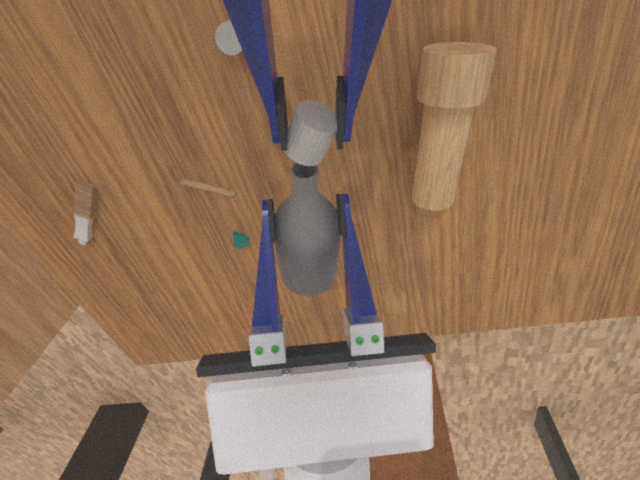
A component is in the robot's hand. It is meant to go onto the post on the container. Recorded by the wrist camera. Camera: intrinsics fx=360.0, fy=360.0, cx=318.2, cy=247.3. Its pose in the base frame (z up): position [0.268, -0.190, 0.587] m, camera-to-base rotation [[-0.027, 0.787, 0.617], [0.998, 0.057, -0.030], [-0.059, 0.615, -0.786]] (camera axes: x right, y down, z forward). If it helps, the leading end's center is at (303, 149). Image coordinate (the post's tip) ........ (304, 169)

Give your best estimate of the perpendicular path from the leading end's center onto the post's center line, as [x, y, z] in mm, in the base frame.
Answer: [-1.1, -0.3, -3.1]
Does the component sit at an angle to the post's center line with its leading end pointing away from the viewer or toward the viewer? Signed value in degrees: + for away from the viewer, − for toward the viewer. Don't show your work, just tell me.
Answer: 0
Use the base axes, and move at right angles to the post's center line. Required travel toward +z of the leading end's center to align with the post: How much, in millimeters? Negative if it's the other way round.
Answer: -3.1
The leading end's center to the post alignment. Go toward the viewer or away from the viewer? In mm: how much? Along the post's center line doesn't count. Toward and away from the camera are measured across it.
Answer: Away, 3.3 mm
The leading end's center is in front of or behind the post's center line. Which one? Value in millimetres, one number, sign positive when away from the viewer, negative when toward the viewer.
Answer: -3.3
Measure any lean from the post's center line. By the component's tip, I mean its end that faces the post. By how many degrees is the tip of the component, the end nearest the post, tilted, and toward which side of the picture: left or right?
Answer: 20° to the left
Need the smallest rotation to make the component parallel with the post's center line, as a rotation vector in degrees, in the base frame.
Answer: [7, 3, 19]
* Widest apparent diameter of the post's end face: 29 px
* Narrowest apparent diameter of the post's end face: 21 px
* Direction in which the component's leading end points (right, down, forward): [-0.35, 0.51, 0.79]
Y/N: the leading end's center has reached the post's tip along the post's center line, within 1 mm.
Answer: No
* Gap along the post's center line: 14.6 mm
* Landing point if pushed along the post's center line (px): (304, 174)
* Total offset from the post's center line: 3.3 mm
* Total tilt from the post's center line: 20 degrees
